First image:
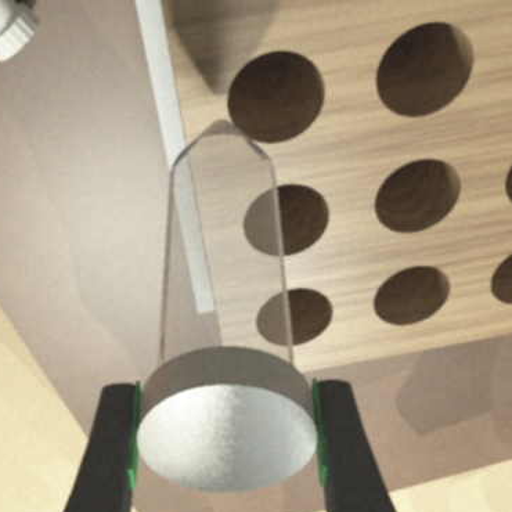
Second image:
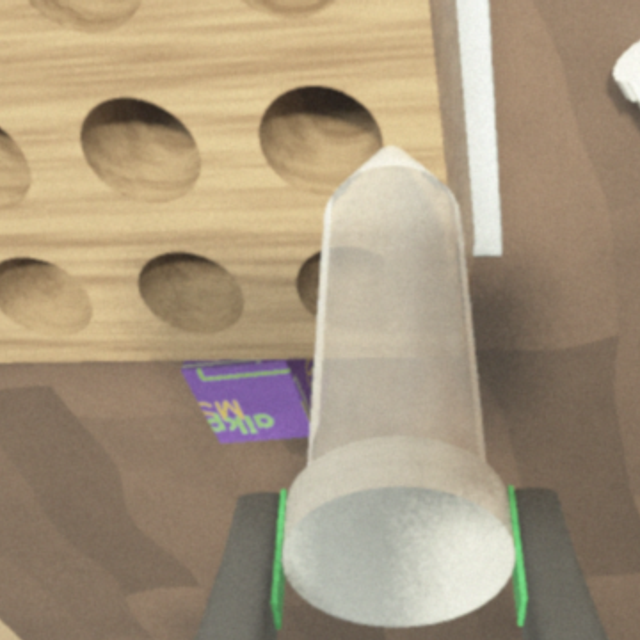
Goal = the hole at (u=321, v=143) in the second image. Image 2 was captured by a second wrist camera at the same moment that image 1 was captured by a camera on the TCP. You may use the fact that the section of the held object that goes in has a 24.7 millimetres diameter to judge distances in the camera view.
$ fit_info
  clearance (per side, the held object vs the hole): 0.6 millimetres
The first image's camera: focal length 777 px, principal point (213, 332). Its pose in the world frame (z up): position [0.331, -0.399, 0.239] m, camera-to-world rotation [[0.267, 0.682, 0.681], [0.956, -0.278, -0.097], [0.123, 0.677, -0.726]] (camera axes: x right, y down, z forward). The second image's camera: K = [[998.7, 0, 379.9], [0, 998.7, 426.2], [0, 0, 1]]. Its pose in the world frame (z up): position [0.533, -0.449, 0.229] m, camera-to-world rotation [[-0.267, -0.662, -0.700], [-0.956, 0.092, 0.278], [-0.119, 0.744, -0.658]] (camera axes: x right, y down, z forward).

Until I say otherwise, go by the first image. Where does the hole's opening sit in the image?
(276, 99)

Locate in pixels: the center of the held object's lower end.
(221, 129)

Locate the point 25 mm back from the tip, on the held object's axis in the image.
(222, 188)

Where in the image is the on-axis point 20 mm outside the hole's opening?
(291, 137)

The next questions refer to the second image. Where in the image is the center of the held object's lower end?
(391, 160)

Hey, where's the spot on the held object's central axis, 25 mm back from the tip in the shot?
(392, 234)

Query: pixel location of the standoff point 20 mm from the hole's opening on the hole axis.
(304, 201)

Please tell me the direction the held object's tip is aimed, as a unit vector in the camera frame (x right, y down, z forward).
[0.00, -0.72, 0.70]

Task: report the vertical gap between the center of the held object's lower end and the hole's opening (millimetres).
9

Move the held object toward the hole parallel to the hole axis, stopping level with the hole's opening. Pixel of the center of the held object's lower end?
(396, 135)

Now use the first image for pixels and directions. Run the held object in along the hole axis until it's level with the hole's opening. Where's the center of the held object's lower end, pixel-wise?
(217, 113)

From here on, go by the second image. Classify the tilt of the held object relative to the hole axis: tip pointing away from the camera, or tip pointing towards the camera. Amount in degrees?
4° away

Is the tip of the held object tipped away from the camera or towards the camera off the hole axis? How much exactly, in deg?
4° away

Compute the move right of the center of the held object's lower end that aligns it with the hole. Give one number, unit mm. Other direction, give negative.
-14

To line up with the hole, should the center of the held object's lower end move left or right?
Left

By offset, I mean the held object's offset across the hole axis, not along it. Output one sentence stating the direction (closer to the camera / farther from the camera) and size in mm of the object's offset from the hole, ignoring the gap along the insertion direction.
The object is 6 mm closer to the camera.

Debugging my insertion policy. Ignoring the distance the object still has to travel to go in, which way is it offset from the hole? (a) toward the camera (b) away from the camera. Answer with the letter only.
a

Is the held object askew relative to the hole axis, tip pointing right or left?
Left

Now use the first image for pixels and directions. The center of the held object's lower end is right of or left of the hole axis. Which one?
Left

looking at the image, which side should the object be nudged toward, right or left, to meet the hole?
right
